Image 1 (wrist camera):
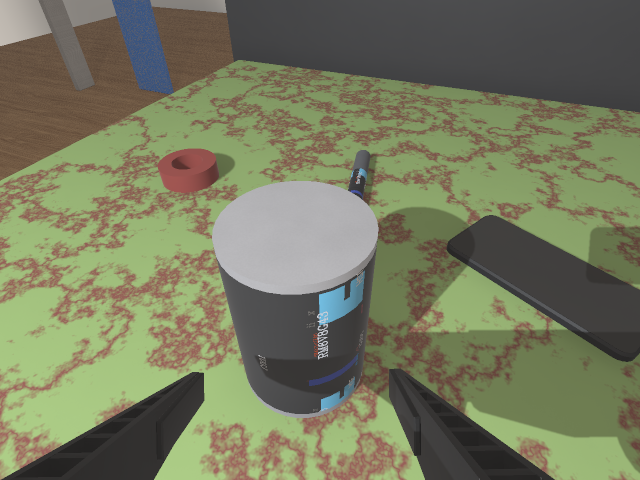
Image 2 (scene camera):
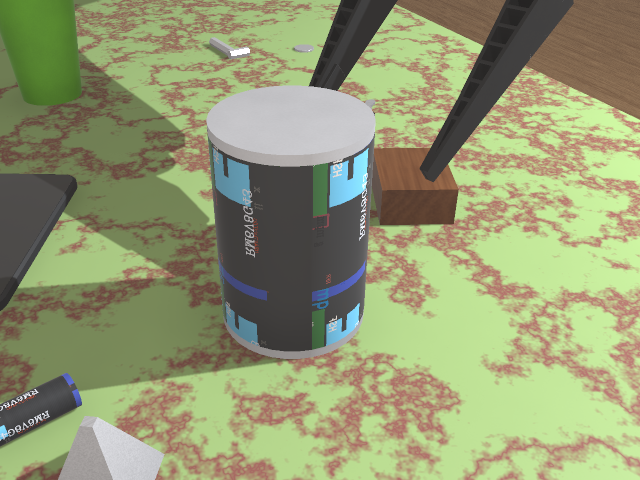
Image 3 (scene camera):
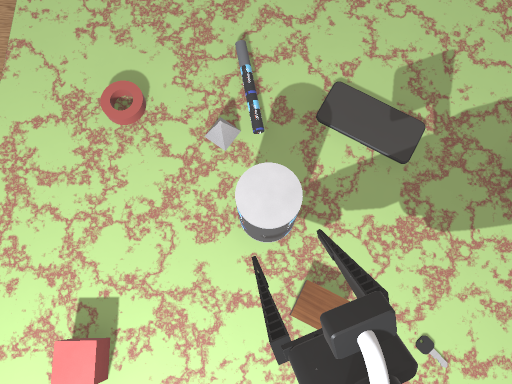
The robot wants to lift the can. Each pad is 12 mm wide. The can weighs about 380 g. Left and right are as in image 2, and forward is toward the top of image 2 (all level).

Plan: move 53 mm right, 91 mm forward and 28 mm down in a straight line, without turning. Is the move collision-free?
Yes.
